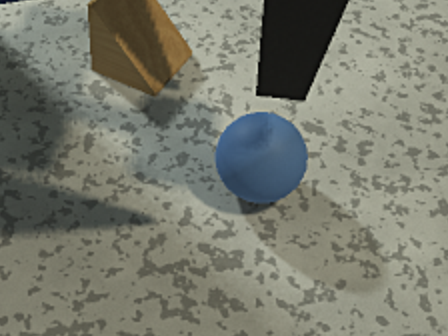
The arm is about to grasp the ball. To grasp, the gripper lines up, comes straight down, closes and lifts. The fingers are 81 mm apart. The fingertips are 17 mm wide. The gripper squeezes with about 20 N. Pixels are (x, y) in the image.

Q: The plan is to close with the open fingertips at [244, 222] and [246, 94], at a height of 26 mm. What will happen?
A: It's held firmly, and lifts cleanly.
